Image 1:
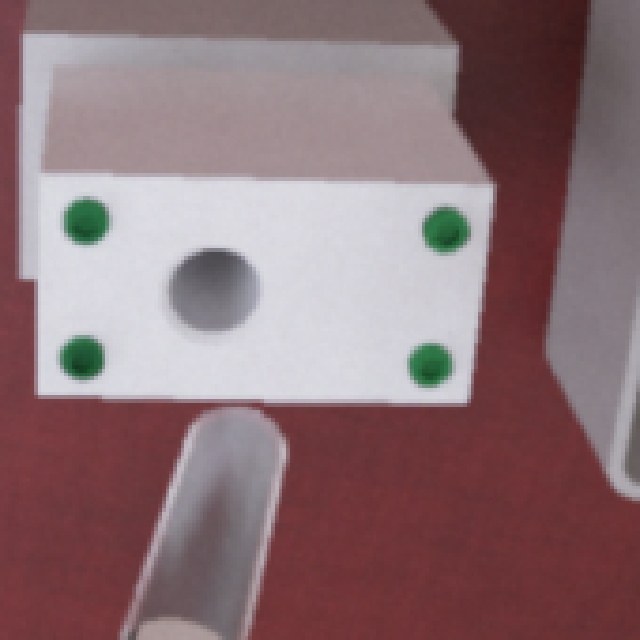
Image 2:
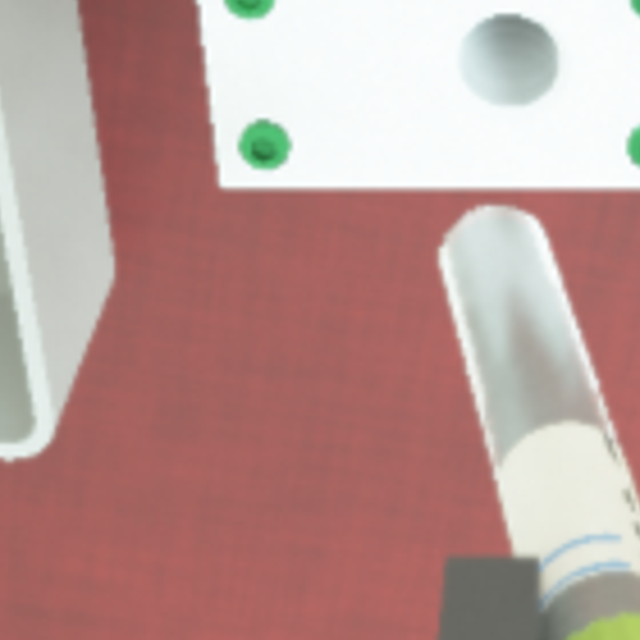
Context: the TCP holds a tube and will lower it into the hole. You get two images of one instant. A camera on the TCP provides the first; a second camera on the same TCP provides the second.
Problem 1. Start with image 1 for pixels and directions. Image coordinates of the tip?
(236, 445)
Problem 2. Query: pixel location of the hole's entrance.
(215, 294)
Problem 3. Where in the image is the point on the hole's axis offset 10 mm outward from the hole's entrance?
(220, 330)
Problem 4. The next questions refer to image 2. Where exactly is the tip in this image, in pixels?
(492, 248)
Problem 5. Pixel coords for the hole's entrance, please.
(508, 65)
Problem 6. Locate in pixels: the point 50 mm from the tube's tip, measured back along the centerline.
(593, 579)
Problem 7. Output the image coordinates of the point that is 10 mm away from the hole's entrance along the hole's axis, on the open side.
(504, 106)
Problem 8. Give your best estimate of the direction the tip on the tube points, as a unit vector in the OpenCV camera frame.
[-0.21, -0.53, 0.82]
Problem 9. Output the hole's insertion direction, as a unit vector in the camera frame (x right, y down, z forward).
[-0.01, -0.55, 0.84]
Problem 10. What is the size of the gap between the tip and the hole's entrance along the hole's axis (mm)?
38 mm
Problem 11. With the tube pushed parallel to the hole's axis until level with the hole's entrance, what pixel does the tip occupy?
(509, 72)
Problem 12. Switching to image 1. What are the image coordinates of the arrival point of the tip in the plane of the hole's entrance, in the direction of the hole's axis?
(215, 288)
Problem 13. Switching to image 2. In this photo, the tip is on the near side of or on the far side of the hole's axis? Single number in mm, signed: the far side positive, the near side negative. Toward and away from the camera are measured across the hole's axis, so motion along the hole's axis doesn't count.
1
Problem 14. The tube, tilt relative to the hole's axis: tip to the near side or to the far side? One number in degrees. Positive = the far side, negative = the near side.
2
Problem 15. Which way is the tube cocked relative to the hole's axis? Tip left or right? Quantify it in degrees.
Left, 11°
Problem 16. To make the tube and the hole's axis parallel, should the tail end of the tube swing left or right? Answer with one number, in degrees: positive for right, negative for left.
-11
